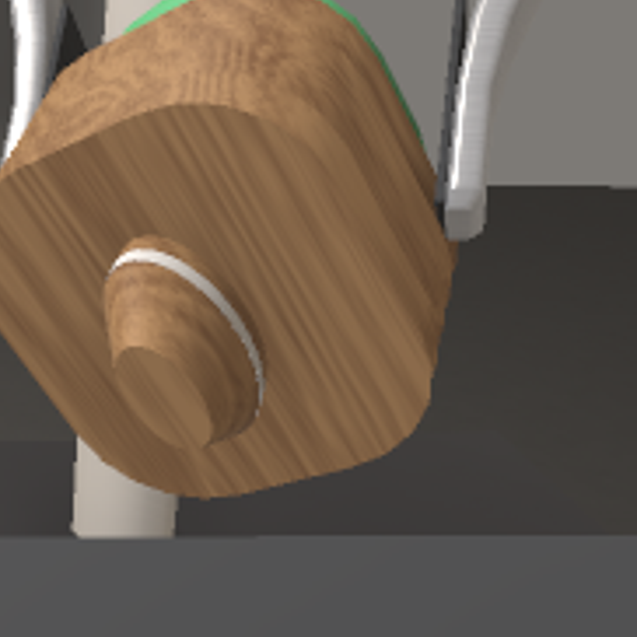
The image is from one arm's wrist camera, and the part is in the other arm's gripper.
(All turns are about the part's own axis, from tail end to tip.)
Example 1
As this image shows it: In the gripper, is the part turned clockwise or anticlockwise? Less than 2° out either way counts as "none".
anticlockwise

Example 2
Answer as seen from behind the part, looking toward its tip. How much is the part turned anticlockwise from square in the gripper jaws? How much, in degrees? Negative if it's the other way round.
-24
